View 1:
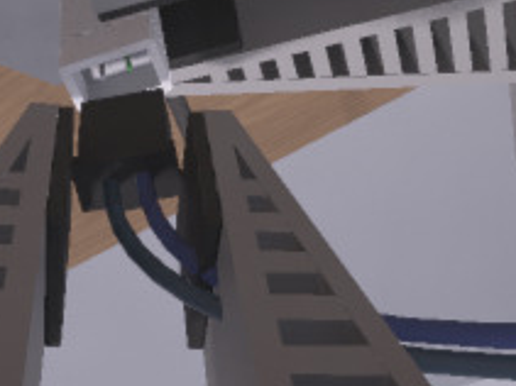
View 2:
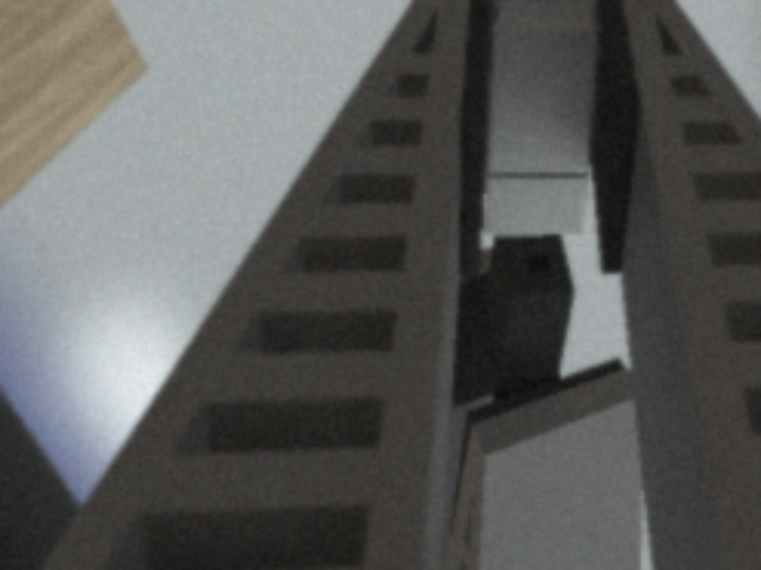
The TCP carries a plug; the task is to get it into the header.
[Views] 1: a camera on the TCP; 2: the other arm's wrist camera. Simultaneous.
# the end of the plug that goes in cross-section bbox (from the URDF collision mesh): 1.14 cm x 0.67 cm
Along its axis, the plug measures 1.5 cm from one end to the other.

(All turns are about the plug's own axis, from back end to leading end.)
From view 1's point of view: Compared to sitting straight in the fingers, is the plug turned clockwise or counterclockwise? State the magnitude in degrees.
15° counterclockwise

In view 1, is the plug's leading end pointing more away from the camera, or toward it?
Away

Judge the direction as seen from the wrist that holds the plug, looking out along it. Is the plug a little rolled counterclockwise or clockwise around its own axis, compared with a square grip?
Counterclockwise

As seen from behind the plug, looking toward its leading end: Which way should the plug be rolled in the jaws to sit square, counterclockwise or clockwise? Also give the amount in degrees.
15° clockwise
